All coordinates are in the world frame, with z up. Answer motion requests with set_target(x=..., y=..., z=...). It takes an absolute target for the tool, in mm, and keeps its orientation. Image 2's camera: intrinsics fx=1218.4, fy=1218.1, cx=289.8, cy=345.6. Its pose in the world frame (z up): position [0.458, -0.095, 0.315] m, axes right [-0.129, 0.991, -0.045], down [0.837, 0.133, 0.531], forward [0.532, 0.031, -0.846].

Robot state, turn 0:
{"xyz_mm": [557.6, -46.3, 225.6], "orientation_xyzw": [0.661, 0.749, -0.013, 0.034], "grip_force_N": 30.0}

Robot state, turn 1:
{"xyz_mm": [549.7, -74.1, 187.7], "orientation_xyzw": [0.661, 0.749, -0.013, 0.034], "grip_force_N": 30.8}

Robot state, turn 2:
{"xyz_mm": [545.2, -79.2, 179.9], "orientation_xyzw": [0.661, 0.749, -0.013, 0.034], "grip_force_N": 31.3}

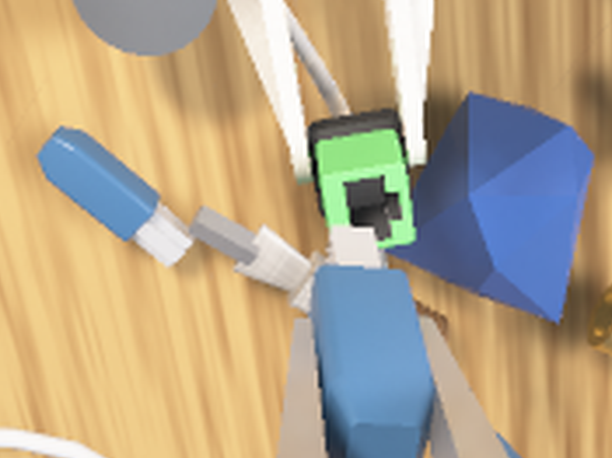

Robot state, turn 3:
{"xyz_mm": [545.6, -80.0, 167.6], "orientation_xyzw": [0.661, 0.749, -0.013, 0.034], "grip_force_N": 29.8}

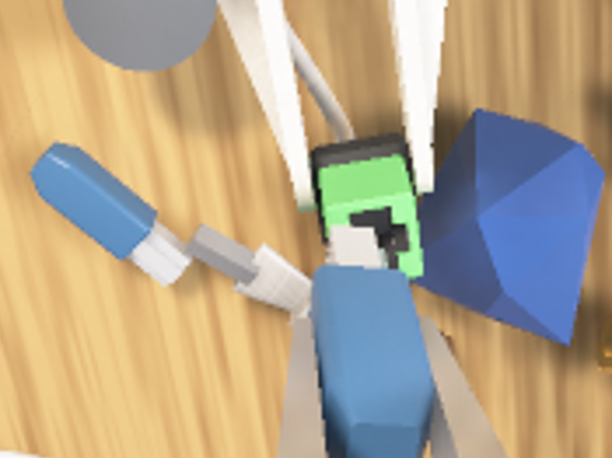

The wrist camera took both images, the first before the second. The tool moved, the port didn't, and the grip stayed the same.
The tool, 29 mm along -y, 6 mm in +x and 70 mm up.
set_target(x=551.6, y=-109.0, z=237.6)

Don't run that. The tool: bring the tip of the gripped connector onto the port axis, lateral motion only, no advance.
set_target(x=544.5, y=-75.5, z=167.3)

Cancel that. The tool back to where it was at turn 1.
set_target(x=549.7, y=-74.1, z=187.7)
